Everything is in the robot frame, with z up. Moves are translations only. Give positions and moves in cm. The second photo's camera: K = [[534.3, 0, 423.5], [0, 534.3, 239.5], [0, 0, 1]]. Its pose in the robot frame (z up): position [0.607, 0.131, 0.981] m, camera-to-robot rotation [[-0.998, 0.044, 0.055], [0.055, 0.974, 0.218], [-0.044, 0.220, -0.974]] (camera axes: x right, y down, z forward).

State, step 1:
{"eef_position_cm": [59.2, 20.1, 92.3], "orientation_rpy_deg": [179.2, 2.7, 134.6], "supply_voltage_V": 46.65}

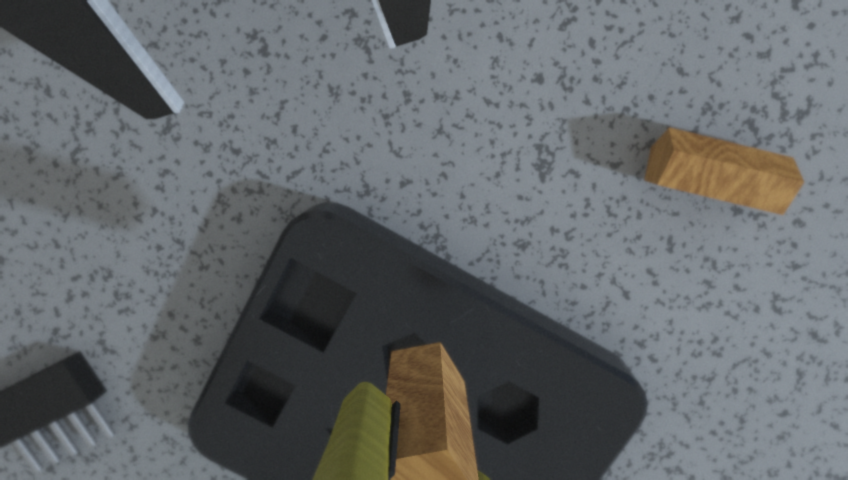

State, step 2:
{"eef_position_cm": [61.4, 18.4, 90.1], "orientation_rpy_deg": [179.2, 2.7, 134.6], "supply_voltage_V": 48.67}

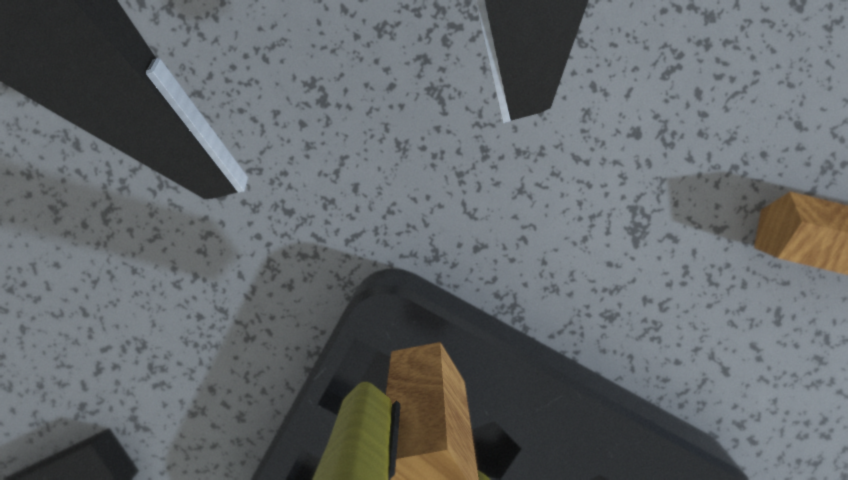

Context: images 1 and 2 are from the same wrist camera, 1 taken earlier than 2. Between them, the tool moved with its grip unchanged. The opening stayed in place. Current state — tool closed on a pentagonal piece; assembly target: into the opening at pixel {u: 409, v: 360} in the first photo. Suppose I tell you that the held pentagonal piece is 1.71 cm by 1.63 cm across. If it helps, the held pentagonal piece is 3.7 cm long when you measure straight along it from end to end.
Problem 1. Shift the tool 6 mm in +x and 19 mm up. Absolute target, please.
[62.0, 18.4, 92.0]
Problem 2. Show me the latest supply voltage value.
48.67 V
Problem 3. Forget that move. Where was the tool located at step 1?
[59.2, 20.1, 92.3]
